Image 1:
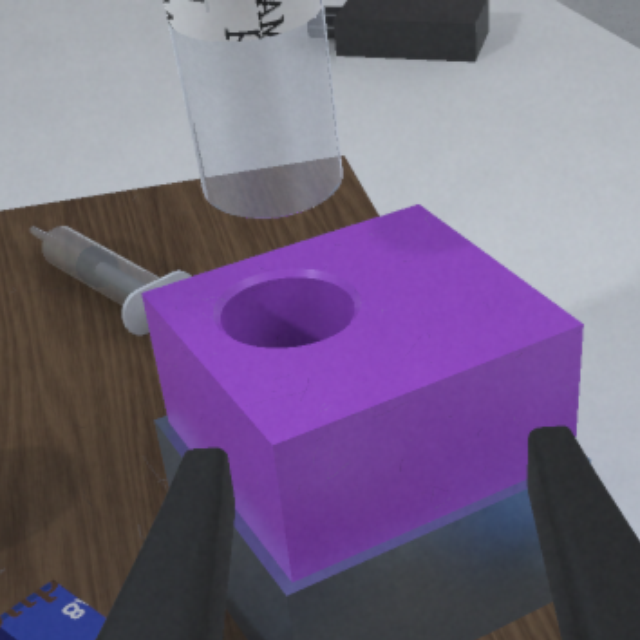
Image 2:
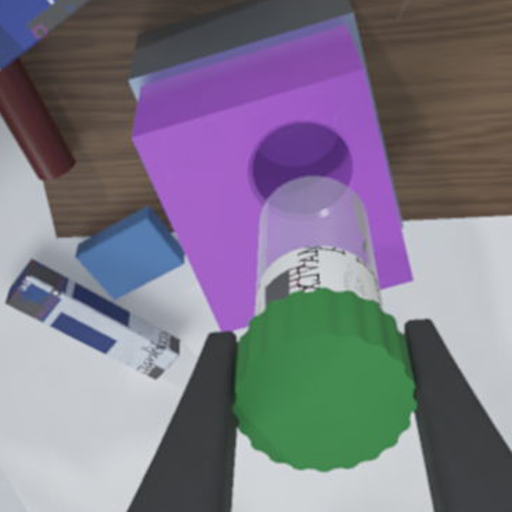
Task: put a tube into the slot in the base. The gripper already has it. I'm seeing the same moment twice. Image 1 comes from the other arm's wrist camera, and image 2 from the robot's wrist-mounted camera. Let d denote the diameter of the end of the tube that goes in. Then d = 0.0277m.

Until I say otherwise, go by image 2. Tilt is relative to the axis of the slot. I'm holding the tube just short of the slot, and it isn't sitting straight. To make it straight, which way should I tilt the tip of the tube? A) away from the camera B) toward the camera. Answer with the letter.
B
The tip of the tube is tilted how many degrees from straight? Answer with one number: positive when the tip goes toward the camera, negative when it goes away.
-3°
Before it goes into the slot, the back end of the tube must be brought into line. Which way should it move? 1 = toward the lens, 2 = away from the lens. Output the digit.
2
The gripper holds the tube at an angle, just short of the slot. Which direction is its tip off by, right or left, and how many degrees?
Right, 3 degrees
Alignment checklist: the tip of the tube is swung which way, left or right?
right
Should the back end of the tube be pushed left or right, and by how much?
Right, 3°
